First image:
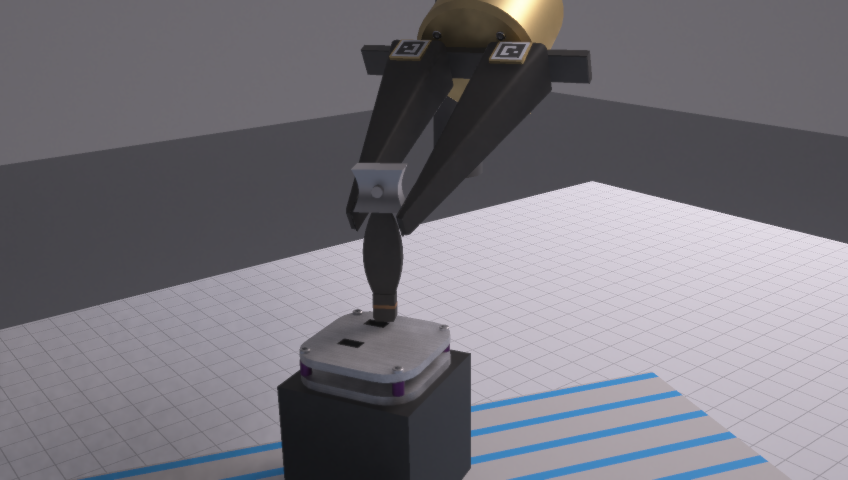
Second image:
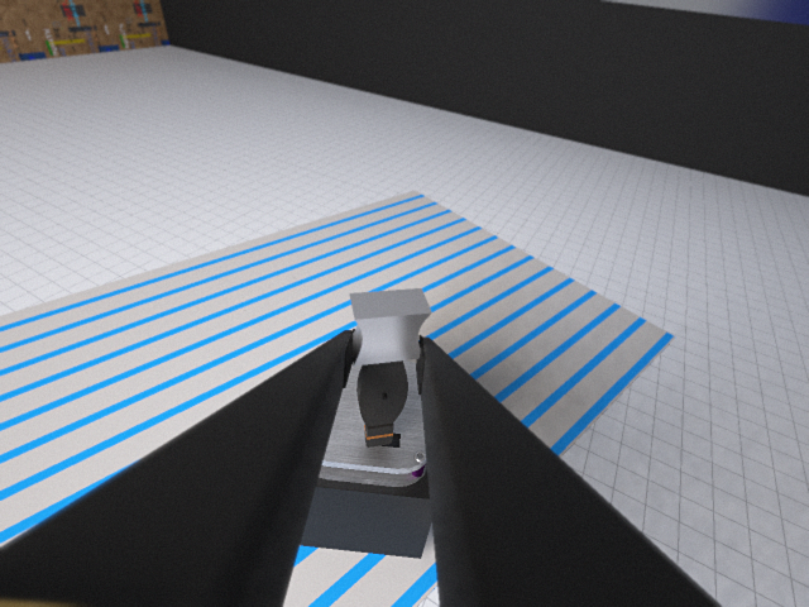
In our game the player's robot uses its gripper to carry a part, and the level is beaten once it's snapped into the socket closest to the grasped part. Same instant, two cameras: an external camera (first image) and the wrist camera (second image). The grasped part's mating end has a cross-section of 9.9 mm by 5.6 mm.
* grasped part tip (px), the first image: (385, 319)
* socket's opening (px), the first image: (376, 323)
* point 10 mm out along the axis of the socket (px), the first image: (375, 302)
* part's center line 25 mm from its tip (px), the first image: (383, 266)
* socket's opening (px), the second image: (387, 439)
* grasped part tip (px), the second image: (377, 440)
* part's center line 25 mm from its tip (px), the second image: (381, 400)
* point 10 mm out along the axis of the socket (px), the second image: (388, 424)
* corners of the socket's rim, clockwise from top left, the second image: (374, 431), (400, 433), (399, 448), (372, 445)
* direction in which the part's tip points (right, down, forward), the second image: [-0.08, 0.78, 0.62]
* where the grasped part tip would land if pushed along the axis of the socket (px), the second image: (377, 443)
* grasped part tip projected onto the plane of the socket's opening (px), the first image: (385, 323)
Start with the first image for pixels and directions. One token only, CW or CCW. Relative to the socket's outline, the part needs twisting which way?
CW
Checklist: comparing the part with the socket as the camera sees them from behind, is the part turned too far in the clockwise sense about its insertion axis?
No
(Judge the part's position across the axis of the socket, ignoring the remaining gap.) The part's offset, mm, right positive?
4 mm
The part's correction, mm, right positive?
-4 mm
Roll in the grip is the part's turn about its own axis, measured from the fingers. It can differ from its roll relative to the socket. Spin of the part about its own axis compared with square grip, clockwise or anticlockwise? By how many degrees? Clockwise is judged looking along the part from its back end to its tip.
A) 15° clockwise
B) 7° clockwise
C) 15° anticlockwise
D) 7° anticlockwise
C
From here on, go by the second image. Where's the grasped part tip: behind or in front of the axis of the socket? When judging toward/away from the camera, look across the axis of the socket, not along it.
in front
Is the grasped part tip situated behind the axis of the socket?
no
